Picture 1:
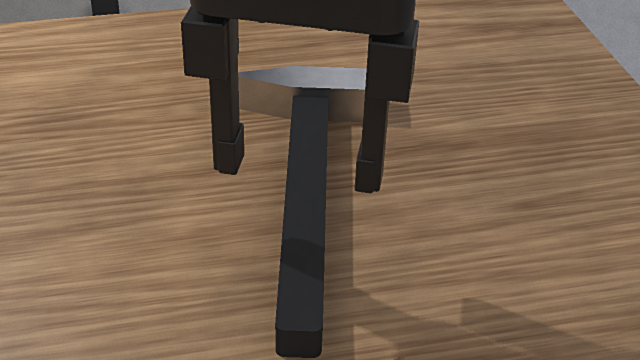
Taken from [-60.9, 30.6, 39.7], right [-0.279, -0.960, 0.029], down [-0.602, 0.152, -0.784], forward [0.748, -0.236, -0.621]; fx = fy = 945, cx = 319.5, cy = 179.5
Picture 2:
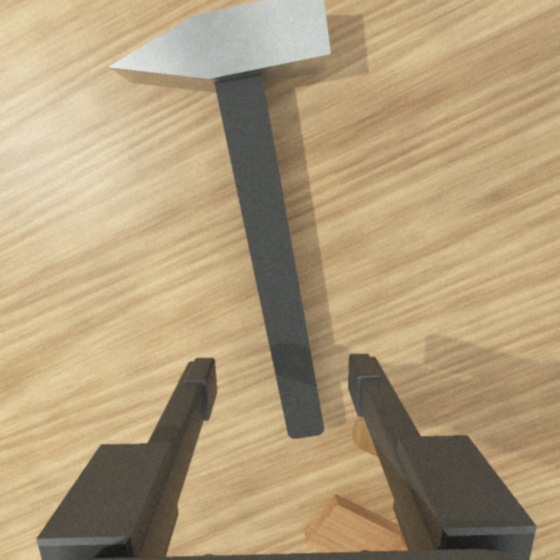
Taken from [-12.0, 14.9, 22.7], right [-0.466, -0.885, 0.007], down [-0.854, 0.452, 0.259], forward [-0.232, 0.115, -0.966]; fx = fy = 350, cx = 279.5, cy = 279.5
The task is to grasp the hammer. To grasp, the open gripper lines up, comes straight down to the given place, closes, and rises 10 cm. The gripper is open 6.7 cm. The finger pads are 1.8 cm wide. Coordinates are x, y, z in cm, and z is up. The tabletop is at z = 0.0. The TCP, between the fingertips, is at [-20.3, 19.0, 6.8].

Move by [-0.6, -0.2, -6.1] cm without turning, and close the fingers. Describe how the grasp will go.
It swings in the fingers, since they grip too far from its center of mass.

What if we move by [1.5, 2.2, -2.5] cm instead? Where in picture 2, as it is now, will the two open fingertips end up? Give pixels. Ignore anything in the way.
[177, 347] and [294, 344]

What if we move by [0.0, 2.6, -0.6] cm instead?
[177, 389] and [302, 386]

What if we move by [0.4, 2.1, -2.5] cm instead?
[188, 362] and [304, 359]

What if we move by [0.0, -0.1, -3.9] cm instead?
[228, 341] and [336, 339]
